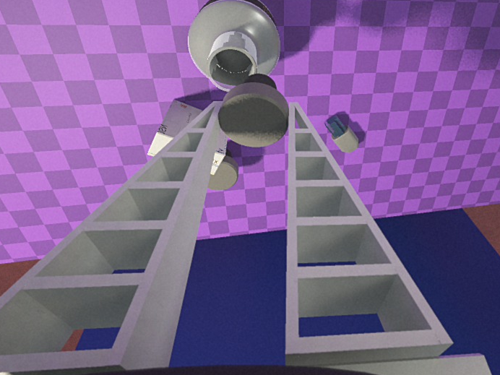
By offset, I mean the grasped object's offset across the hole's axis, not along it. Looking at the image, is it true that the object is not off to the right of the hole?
No
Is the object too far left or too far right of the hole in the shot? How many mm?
Right, 13.1 mm
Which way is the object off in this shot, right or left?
It's off to the right.
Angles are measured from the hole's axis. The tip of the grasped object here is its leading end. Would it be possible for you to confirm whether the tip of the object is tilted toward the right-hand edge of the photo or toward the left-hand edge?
It is tilted toward the right-hand edge.
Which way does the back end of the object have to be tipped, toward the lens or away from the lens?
Toward the lens
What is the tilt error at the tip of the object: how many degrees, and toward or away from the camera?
10° toward the camera
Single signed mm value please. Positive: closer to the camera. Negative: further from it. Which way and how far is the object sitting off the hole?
-5.0
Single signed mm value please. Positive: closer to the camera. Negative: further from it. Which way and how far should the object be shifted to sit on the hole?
5.0
